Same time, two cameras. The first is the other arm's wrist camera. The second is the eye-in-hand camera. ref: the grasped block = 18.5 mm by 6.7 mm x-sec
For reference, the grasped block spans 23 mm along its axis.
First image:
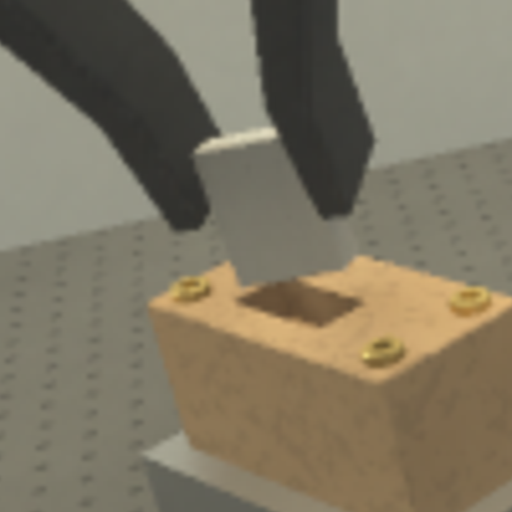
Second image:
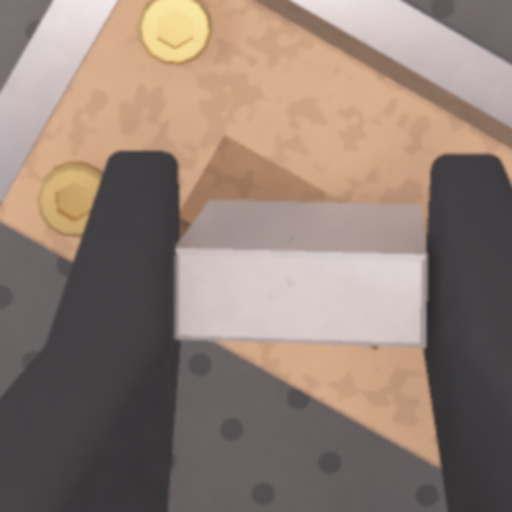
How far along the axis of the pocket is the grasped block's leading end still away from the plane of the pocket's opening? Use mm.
4.5 mm

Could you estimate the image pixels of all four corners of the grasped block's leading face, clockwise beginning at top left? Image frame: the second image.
(215,203), (415,208), (415,276), (214,270)

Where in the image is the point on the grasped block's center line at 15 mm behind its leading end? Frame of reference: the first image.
(270,184)

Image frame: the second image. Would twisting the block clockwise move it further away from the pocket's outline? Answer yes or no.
No

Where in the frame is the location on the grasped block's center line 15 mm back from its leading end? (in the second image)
(305,275)

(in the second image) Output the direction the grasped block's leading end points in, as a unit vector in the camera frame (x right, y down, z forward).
[0.10, 0.00, 1.00]

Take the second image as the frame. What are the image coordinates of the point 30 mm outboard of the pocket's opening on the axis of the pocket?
(328,353)

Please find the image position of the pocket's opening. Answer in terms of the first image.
(298,302)

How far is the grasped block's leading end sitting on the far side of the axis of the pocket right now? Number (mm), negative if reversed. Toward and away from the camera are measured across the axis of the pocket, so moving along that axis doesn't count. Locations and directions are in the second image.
-1.2

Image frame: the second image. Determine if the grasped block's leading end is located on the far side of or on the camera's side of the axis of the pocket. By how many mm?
1.2 mm to the camera's side

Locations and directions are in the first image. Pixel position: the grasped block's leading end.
(301,272)

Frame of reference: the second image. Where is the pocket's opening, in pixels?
(301,243)

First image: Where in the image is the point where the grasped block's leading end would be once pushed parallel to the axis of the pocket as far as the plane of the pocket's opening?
(307,297)

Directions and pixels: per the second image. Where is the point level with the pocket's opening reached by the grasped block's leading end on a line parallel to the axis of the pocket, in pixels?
(310,226)

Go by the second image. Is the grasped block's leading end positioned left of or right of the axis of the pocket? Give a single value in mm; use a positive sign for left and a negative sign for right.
-1.2

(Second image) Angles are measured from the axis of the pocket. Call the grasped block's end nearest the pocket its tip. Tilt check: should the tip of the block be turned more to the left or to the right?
left

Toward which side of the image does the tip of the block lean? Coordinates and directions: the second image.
Right

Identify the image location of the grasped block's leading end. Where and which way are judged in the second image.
(314,239)

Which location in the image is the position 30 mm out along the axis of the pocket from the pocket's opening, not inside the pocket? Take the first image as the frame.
(252,127)

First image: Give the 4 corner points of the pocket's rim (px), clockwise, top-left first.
(231,302), (281,276), (368,302), (317,330)

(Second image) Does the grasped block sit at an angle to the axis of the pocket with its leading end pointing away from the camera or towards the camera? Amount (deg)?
6° away
